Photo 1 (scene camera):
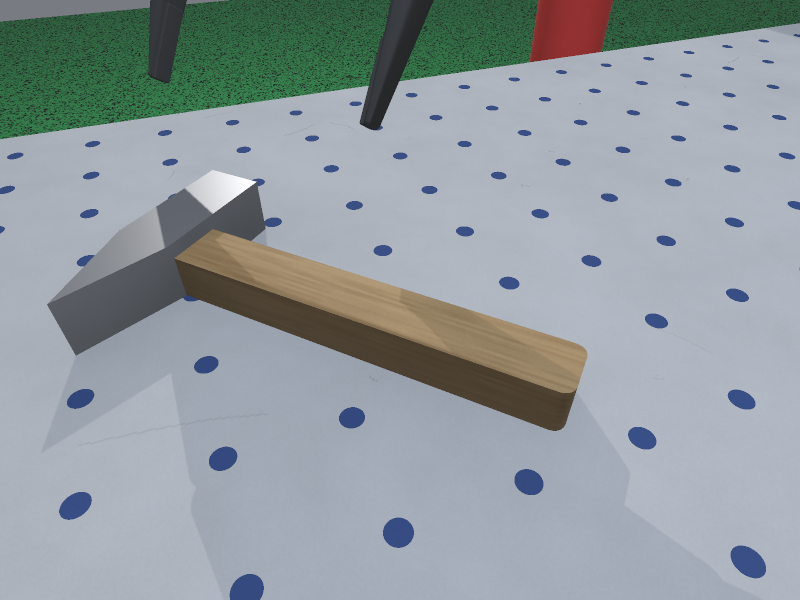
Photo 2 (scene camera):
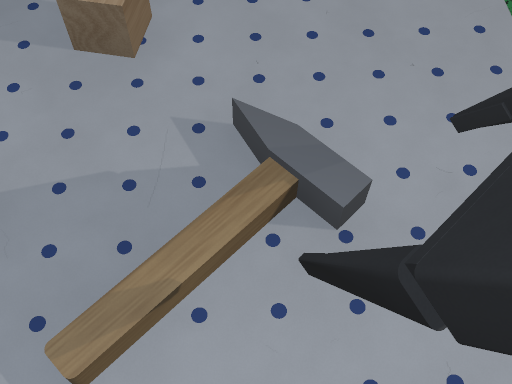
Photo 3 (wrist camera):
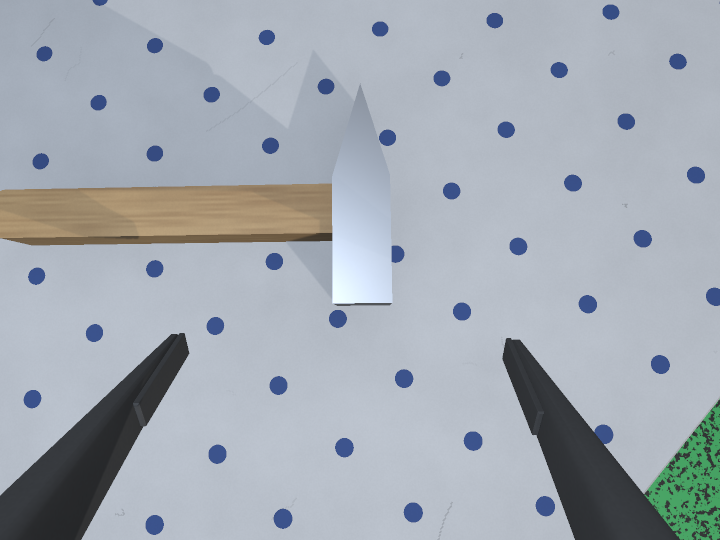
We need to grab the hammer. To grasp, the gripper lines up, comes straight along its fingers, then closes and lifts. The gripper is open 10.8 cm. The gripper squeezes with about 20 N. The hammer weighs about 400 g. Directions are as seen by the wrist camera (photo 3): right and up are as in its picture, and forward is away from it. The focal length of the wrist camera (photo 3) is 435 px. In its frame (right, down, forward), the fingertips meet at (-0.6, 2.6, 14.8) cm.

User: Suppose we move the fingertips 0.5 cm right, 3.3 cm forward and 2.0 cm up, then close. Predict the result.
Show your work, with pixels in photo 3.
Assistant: Open fingertips: (231, 283) and (489, 286)
Their height above the table: 2.3 cm
Way in: clear.
The fingers overlap it by 0.5 cm from their tips.
Width at the pads: 2.4 cm
Once gripped, the pads press on it head-on.
Weight: about 400 g
Center of mass: (343, 218)
The pads can hold that.
Answer: It's held firmly, and lifts cleanly.

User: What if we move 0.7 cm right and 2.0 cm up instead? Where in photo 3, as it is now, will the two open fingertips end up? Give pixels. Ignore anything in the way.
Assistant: (209, 285) and (525, 288)

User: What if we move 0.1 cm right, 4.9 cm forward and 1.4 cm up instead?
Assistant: (233, 294) and (470, 297)

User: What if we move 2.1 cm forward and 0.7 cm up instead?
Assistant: (208, 317) and (485, 321)

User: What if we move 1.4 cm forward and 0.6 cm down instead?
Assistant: (202, 353) and (491, 358)

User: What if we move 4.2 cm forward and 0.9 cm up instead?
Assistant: (225, 307) and (471, 310)

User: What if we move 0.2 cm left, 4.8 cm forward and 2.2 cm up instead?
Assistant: (225, 276) and (464, 279)

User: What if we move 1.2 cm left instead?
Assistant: (152, 342) and (467, 348)
